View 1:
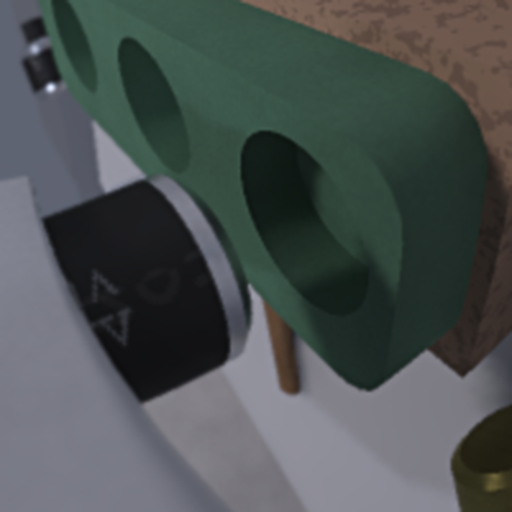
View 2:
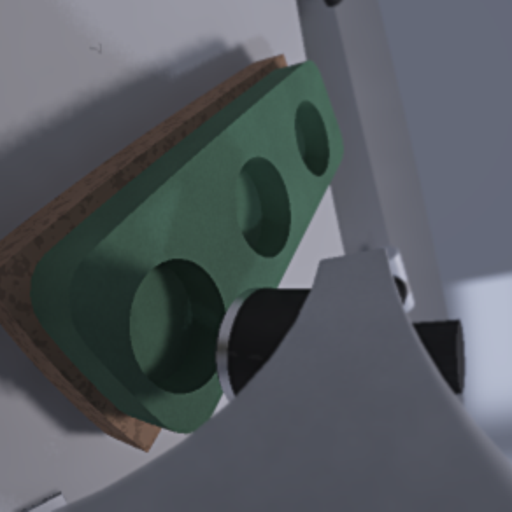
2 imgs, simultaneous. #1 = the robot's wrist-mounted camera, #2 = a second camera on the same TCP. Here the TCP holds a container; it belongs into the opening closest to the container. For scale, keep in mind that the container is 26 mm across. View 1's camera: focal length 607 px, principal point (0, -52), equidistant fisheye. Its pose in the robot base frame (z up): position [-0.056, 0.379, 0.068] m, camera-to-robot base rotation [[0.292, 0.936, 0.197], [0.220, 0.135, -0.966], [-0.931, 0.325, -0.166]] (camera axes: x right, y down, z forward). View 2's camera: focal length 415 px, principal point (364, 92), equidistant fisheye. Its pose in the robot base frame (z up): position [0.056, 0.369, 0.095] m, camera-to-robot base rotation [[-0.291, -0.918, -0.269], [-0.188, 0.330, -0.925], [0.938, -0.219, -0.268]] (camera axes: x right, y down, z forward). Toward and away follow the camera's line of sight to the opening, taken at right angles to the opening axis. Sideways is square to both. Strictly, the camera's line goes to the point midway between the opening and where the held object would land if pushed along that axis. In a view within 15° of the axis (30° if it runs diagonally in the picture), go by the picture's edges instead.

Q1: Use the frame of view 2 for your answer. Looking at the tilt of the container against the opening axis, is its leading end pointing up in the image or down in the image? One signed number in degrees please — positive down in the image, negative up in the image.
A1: -2
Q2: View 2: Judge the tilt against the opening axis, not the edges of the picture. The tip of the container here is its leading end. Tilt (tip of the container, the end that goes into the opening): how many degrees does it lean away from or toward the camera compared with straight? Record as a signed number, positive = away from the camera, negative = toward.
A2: -2°
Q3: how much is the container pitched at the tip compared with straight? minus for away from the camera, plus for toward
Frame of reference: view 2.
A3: +2°
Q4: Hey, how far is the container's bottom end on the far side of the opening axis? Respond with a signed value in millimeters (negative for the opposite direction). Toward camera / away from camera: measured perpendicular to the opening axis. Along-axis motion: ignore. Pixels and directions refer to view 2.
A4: 2.9
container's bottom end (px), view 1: (205, 261)
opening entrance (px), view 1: (298, 226)
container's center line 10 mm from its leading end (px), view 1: (131, 294)
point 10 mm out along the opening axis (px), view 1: (237, 261)
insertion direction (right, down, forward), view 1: [0.93, -0.33, 0.17]
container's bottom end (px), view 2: (249, 351)
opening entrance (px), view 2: (183, 326)
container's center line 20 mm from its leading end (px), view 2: (348, 358)
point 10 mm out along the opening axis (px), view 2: (220, 331)
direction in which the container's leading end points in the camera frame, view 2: [-0.95, 0.17, 0.26]
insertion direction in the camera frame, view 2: [-0.94, 0.22, 0.27]
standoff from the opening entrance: 15.0 mm
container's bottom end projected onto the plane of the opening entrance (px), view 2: (192, 344)
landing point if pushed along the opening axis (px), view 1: (301, 206)
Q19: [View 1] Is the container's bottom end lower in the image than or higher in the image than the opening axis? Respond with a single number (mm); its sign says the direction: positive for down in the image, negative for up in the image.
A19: -2.1
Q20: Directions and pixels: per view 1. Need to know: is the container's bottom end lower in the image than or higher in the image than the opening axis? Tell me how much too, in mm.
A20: 2.1 mm higher
